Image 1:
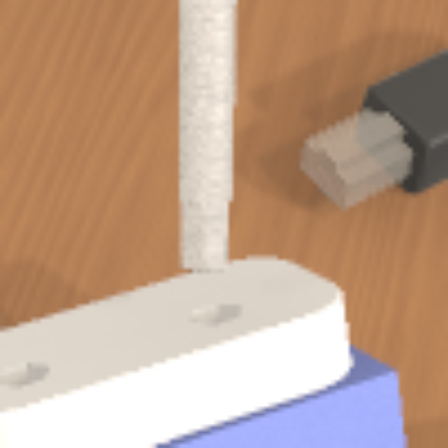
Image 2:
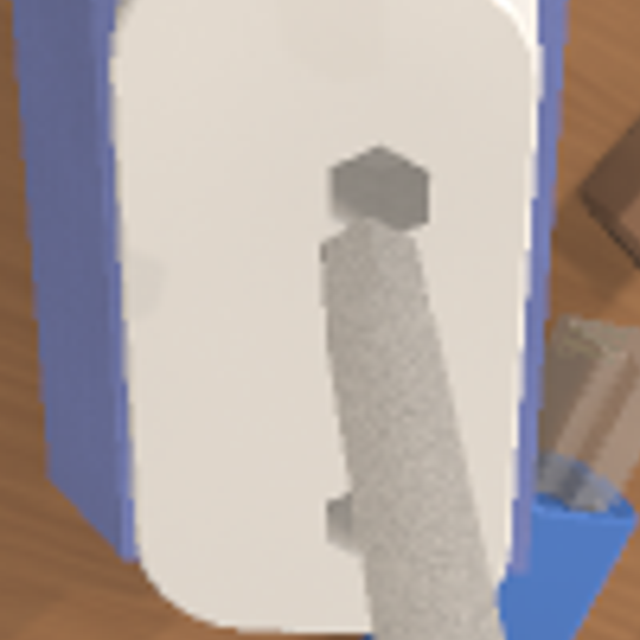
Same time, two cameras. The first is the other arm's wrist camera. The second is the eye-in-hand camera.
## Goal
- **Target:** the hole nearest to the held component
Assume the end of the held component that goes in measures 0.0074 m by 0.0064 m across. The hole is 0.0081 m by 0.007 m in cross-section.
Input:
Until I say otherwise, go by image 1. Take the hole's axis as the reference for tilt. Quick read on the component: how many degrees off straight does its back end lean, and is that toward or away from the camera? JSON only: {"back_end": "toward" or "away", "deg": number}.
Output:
{"back_end": "toward", "deg": 3}

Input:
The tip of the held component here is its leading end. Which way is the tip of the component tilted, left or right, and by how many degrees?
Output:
Left, 9 degrees

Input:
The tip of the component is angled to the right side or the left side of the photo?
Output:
It is angled to the left side.
